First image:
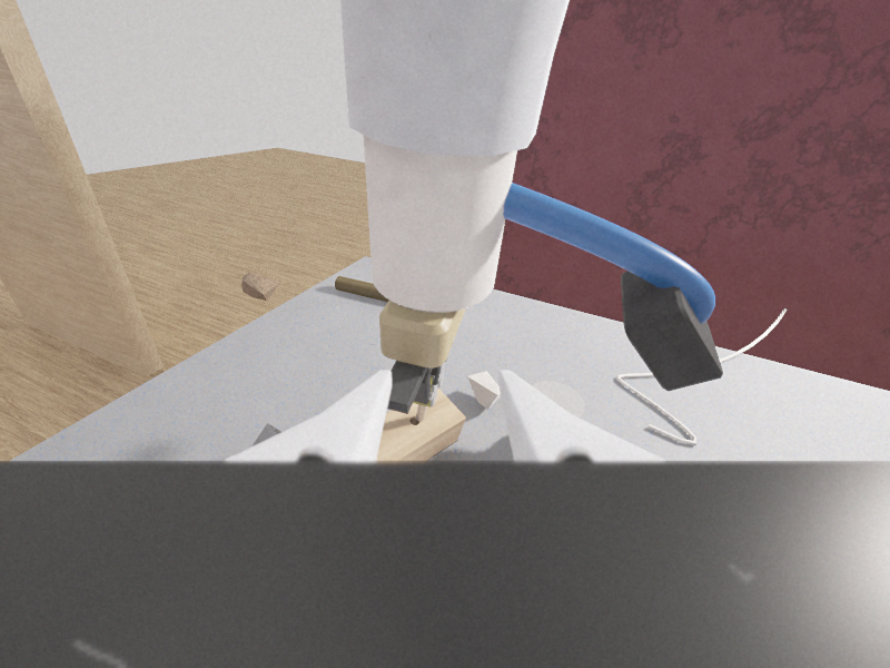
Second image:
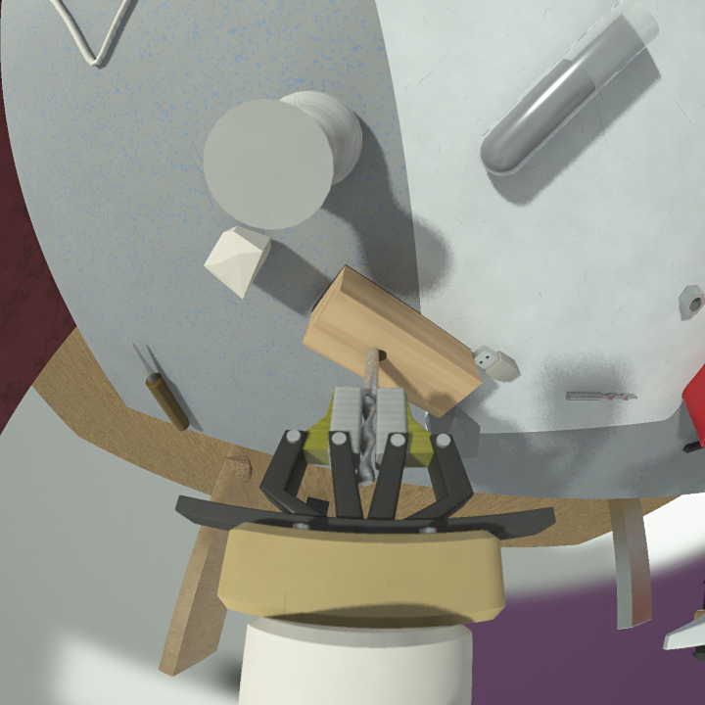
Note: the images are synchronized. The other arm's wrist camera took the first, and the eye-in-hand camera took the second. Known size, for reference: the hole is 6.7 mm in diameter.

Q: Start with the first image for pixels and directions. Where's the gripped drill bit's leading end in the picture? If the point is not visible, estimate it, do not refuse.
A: (419, 418)
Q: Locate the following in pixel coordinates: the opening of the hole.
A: (414, 421)
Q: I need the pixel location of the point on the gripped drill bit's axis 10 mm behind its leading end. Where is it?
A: (421, 409)
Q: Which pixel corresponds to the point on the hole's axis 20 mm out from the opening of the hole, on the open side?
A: (419, 403)
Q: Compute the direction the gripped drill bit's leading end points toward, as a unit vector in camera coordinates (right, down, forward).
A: [-0.17, 0.75, 0.64]
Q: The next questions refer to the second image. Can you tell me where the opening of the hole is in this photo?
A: (379, 355)
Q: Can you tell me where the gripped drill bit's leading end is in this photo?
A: (372, 351)
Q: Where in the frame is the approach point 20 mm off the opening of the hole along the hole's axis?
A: (380, 385)
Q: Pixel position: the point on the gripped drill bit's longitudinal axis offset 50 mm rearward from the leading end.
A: (367, 442)
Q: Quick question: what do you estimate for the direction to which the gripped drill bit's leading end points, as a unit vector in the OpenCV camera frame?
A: [0.08, -0.63, 0.77]
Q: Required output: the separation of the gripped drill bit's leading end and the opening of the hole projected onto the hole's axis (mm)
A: 0.3 mm
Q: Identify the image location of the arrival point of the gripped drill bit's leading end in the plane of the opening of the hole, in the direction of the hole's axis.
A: (372, 351)
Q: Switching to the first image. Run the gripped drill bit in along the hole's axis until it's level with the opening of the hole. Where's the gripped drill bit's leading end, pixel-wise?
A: (419, 418)
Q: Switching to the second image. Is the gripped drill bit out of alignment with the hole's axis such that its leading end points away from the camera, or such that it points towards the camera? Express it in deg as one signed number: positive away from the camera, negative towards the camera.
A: -2
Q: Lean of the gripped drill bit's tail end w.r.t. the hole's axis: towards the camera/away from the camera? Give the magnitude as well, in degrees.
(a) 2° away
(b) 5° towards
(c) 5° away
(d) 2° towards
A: a
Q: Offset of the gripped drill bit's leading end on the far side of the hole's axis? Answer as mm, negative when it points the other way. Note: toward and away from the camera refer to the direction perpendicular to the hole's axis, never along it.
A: -2.4
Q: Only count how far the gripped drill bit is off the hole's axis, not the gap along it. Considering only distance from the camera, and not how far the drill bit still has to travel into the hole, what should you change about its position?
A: Move it farther from the camera
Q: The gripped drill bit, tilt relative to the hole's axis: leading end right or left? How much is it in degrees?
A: Right, 1°
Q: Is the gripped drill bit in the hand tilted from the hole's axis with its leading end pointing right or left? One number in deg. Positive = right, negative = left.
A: 1
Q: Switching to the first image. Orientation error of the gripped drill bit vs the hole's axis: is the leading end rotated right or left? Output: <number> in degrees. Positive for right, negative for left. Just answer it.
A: 2
